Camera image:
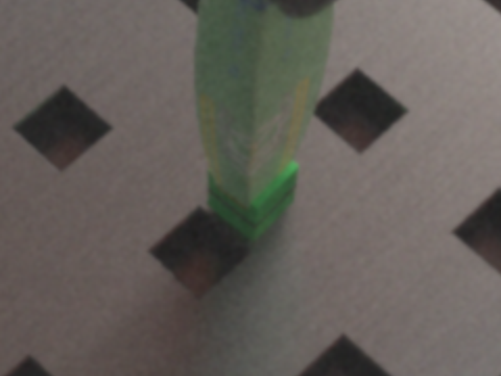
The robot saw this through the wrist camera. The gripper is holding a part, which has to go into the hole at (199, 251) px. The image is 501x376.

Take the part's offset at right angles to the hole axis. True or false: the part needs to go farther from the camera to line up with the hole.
False
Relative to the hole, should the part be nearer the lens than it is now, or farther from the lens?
Nearer
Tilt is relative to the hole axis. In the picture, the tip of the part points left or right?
left
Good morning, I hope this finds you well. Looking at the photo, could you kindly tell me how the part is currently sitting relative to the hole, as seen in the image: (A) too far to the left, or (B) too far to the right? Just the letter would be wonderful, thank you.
B
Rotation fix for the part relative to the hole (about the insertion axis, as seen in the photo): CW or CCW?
CW
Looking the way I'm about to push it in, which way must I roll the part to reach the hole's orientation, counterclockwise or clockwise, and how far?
Clockwise, 4°.
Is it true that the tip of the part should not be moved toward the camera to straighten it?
No
